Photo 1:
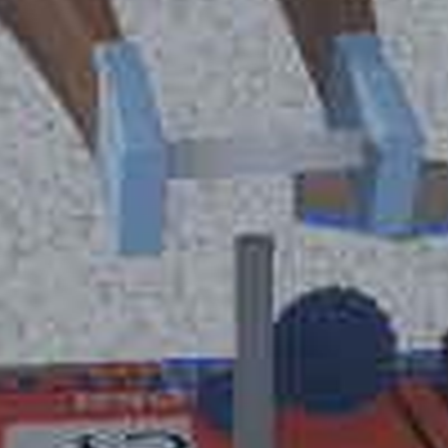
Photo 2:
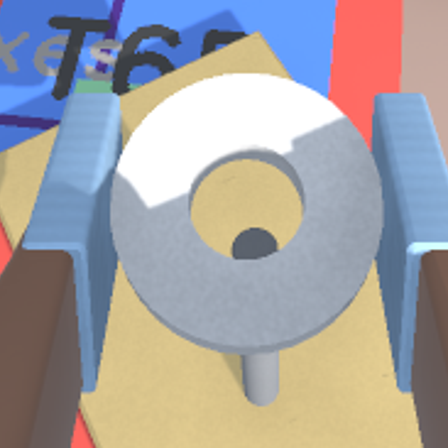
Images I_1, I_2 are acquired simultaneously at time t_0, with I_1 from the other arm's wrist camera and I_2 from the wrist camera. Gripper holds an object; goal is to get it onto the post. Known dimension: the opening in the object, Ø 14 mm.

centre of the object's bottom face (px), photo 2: [246, 213]
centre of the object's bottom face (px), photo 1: [259, 174]
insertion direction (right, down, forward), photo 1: [-0.02, 0.99, 0.17]
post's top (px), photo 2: [254, 248]
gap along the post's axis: 10.0 mm

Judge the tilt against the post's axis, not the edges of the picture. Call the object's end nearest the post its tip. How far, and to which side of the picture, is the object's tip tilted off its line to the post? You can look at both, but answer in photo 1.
4° to the right

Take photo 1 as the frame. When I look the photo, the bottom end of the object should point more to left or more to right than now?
left
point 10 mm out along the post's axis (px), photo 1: [254, 174]
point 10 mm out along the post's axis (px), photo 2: [253, 213]
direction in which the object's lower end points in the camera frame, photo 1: [0.06, 1.00, 0.01]
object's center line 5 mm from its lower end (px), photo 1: [257, 142]

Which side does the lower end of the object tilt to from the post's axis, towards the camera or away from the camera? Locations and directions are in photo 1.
towards
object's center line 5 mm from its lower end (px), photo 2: [246, 202]
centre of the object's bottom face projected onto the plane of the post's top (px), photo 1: [259, 237]
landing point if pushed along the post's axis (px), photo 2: [248, 248]
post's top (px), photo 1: [254, 237]

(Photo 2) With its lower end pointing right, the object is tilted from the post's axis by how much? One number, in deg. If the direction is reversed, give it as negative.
-1
